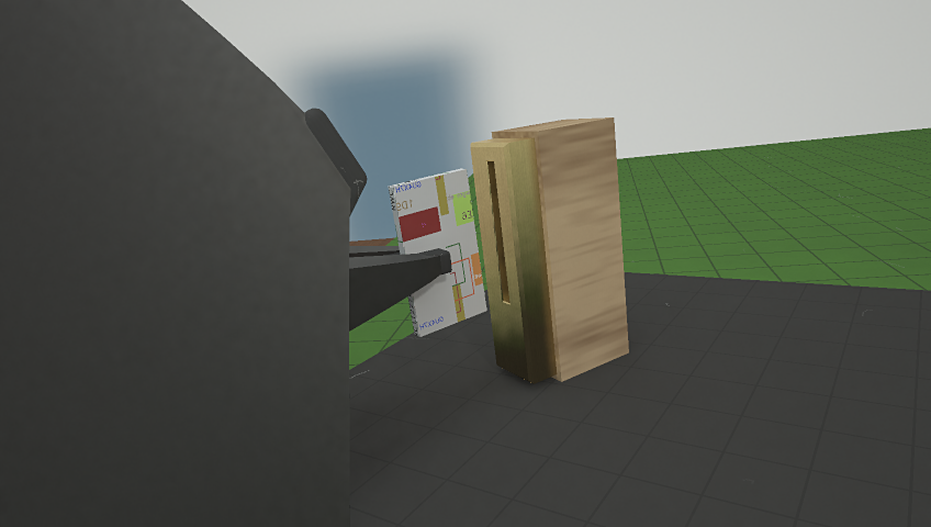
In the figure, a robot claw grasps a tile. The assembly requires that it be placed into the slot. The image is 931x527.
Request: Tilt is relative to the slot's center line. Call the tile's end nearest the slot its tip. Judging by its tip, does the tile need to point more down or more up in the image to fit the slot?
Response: down

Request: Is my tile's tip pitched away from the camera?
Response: Yes.

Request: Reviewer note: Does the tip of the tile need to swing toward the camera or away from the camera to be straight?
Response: The tip needs to swing 2.8° toward the camera.

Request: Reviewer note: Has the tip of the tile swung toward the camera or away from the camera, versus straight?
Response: The tip has swung 2.8° away from the camera.
